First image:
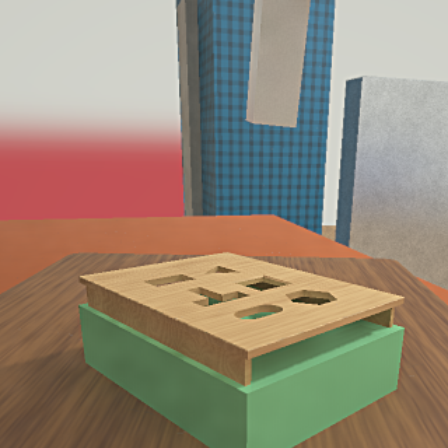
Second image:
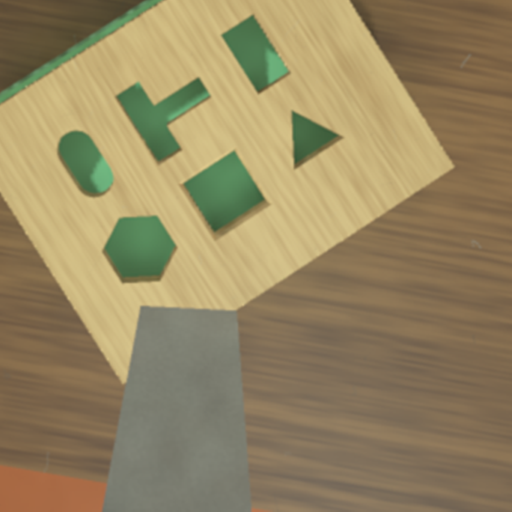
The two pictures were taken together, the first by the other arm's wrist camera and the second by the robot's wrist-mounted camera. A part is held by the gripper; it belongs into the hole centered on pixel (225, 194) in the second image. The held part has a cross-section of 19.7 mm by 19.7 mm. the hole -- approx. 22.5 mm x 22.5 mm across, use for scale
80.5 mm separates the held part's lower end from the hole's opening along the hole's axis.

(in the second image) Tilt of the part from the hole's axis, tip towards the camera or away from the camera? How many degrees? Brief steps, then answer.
If it were straight, the part would be seen about 36° from end-on
It's seen about 39° from end-on
Its rear end leans 39 - 36 = 3° away from the camera, so its tip points towards the camera
Answer: towards, 3°

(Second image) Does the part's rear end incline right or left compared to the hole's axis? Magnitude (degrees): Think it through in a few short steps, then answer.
Tip at [188, 354]
20 mm back along its center line: [183, 446]
If it were straight, that would be at [195, 439]
The difference has a component of 12.8 px left
At about 5.96 px/mm, that's 12.8 / 5.96 = 2.1 mm
Its rear end leans asin(2.1 / 20) = 6° that way, so its tip points right
Answer: left, 6°

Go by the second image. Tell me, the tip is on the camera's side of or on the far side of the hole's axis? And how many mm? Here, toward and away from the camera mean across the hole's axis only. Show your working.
The second image: tip at [188, 354], hole at [225, 194]
The first image: tip at [270, 123], hole at [262, 282]
Let g be the gap along the axis, d the offset away from the second image's camera, and s the offset to the right in the second image
s ≈ -17.5 mm
In the second image it looks 26.7 mm out along the axis: 0.4 g + 0.91 d + 0.1 s = 26.7
In the first image it looks 73.1 mm out along the axis: 0.97 g + 0.1 d + 0.24 s = 73.1
Solving: g = 80.1 mm, d = -3.9 mm
Answer: camera's side, 3.9 mm

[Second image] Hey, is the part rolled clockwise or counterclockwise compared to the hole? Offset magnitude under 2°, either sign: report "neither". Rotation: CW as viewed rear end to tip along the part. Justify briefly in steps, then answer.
Across its tip, its midline runs from [140, 351] to [236, 356]
Matched to the hole, that would run from [148, 376] to [229, 331]
So it's rolled about 32° clockwise
Answer: clockwise

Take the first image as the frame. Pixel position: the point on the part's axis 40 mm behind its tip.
[279, 22]

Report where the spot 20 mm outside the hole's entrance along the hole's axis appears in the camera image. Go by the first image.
[262, 246]

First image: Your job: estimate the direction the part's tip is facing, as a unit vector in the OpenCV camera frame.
[-0.10, 0.89, 0.44]

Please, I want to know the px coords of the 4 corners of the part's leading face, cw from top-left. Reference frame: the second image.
[140, 305], [236, 310], [236, 402], [140, 396]

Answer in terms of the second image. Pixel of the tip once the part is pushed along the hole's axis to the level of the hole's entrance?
[174, 191]

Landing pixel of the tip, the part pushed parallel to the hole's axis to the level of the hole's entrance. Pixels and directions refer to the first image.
[266, 291]
